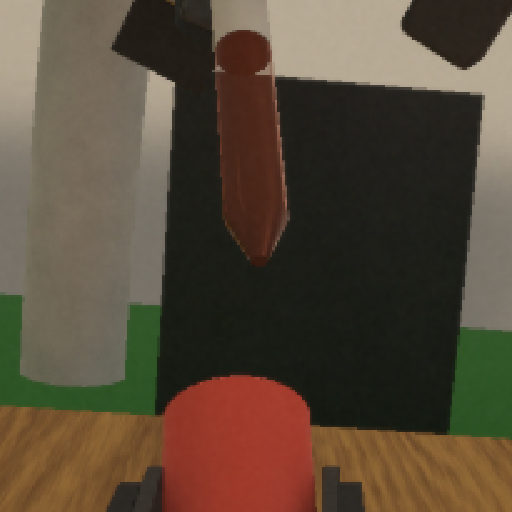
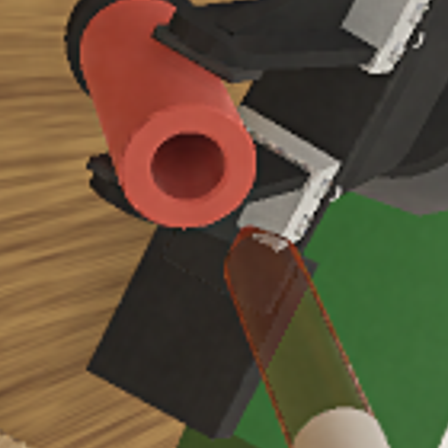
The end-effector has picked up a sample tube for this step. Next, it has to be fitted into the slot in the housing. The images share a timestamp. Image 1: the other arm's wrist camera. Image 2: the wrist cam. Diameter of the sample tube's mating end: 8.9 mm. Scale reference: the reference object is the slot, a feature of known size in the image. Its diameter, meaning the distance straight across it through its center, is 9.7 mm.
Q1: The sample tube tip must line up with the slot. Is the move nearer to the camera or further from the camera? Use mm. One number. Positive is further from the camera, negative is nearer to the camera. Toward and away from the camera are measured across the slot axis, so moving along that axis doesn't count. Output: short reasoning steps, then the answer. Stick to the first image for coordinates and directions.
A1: The first image: tip at [259, 261], slot at [236, 417]
The second image: tip at [248, 233], slot at [189, 168]
Let g be the gap along the axis, d the offset away from the first image's camera, and s the offset to the right in the first image
s ≈ 3.8 mm
In the first image it looks 20.7 mm out along the axis: 0.82 g - 0.57 d + 0.01 s = 20.7
In the second image it looks 3.4 mm across the axis (right is positive): -0.69 d + 0.72 s = 3.4
Solving: g = 24.5 mm, d = -1.0 mm
Answer: 1.0

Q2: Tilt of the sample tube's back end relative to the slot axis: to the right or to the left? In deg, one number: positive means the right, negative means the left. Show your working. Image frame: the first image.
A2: Tip at [259, 261]
50 mm back along its center line: [241, 25]
If it were straight, that would be at [247, 25]
The difference has a component of 6.5 px to the left
At about 6.31 px/mm, that's 6.5 / 6.31 = 1.0 mm
Its back end leans asin(1.0 / 50) = 1° that way, so its tip points to the right
Answer: -1
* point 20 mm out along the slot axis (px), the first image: [232, 292]
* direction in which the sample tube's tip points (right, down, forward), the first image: [0.09, 0.79, -0.61]
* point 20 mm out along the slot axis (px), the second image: [219, 239]
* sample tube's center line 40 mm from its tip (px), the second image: [329, 427]
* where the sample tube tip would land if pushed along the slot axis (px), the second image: [209, 146]
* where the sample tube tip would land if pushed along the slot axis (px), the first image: [267, 411]

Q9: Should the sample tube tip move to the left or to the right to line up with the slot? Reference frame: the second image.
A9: left
